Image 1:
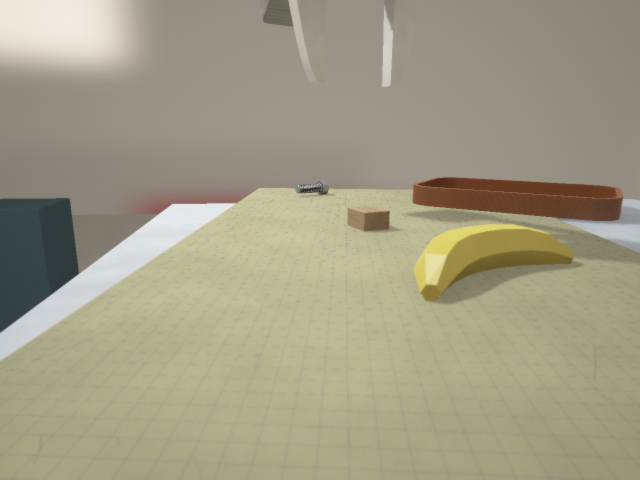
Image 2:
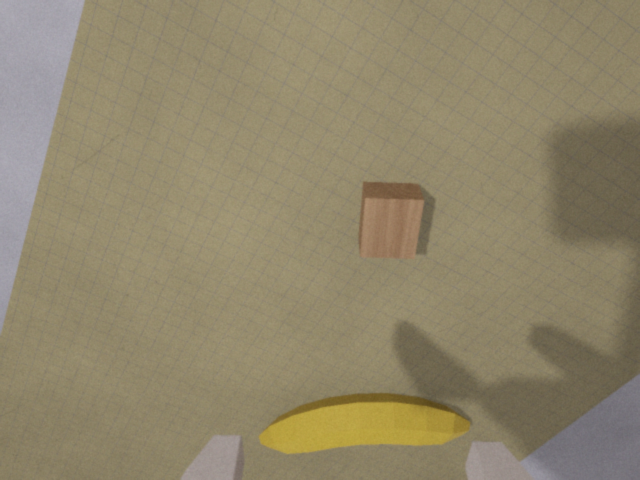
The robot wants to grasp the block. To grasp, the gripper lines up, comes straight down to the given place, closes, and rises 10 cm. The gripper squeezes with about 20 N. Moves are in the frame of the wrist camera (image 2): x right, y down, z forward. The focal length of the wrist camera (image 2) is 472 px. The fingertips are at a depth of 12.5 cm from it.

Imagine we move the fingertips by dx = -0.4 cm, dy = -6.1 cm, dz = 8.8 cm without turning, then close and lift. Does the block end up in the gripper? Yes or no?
No
